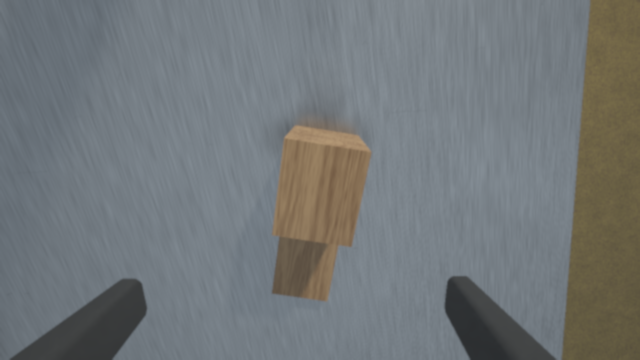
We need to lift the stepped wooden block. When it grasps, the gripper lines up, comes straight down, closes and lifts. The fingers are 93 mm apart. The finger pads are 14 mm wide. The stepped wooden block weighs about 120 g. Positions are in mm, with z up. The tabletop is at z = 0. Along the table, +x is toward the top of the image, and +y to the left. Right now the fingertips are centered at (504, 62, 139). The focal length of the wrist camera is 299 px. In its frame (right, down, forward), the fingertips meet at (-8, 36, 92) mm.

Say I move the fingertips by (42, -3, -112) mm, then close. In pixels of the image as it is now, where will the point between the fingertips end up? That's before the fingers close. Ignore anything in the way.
(313, 121)

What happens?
A finger catches its edge, and pushes it aside.

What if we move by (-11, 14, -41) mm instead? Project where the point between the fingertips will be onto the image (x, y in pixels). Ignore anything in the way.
(273, 257)

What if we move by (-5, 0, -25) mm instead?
(300, 265)

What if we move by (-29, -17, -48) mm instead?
(338, 281)

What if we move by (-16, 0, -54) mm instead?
(305, 252)

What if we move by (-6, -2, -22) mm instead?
(304, 271)

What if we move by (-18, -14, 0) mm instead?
(338, 343)
